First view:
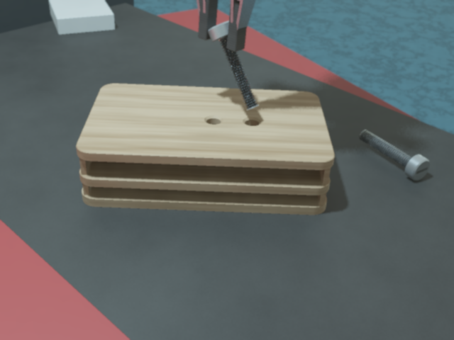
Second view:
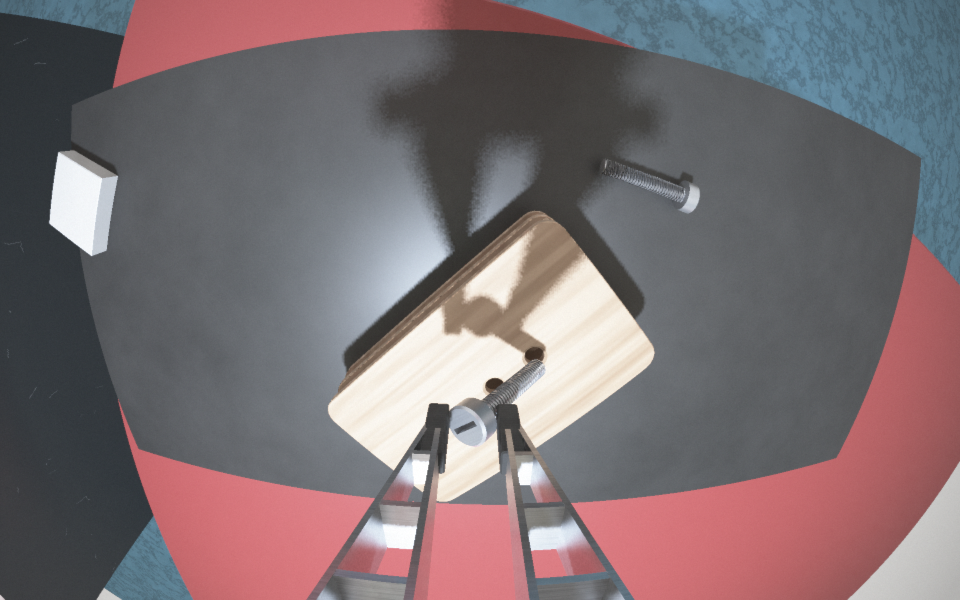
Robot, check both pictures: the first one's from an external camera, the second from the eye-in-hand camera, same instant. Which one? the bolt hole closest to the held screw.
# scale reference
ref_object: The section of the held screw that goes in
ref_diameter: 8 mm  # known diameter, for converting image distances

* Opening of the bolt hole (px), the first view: (252, 121)
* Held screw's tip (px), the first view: (252, 108)
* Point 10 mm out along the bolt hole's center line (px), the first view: (253, 106)
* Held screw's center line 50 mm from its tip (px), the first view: (220, 25)
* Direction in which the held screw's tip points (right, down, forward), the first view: [0.38, 0.92, 0.14]
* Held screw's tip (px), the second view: (537, 367)
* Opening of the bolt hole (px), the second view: (534, 357)
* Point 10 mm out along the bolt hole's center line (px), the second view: (538, 368)
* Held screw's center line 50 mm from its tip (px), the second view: (465, 427)
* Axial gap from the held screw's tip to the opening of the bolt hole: 9 mm
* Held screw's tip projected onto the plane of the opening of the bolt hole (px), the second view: (534, 357)
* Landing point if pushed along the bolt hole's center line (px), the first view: (251, 121)
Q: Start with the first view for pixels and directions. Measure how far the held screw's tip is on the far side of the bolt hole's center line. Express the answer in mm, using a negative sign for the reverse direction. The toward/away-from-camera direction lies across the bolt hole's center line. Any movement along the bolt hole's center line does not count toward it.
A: 0
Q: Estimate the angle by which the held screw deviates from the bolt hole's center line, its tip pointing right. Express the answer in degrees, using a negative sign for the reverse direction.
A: +26
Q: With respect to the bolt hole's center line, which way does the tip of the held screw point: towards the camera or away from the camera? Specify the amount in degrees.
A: Towards, 24°
